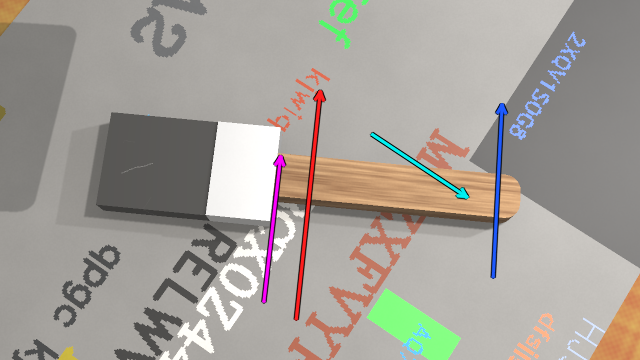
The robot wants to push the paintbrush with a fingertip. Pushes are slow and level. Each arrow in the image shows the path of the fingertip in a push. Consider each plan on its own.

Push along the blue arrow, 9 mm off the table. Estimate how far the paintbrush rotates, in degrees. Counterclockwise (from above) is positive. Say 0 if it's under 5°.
28

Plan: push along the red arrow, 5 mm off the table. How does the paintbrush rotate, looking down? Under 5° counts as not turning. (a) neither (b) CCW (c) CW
b
